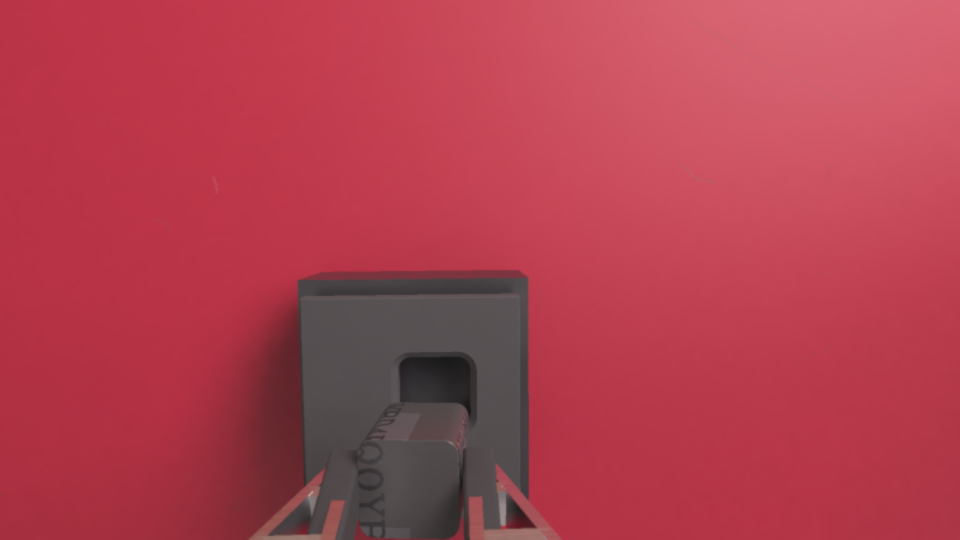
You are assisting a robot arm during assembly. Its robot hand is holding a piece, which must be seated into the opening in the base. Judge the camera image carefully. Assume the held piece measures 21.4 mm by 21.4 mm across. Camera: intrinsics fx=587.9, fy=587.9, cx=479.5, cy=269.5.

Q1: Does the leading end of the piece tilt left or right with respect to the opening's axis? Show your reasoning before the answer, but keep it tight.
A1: Leading end at [426, 444]
20 mm back along its center line: [413, 478]
If it were straight, that would be at [421, 478]
The difference has a component of 8.2 px left
At about 4.57 px/mm, that's 8.2 / 4.57 = 1.8 mm
Its back end leans asin(1.8 / 20) = 5° that way, so its leading end points right
Answer: Right

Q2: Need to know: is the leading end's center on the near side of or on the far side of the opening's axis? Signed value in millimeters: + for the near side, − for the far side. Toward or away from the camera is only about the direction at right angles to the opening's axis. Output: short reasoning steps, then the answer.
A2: Leading end at [426, 444], opening at [434, 394]
Gap along the axis ≈ 35.2 mm
Pushed straight in, it lands at [432, 402]
Its miss has a component of 8.0 px to the far side
Scale that way ≈ 3.14 px/mm
Offset = 8.0 / 3.14 = 2.5 mm
Answer: -2.5

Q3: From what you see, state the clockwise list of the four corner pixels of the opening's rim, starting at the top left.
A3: [396, 358], [470, 357], [471, 429], [398, 430]

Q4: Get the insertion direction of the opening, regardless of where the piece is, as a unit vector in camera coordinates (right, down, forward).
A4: [-0.03, -0.08, 1.00]

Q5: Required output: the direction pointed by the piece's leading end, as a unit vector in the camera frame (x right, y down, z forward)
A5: [0.06, -0.08, 1.00]

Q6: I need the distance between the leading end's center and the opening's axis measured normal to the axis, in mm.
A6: 2.6 mm
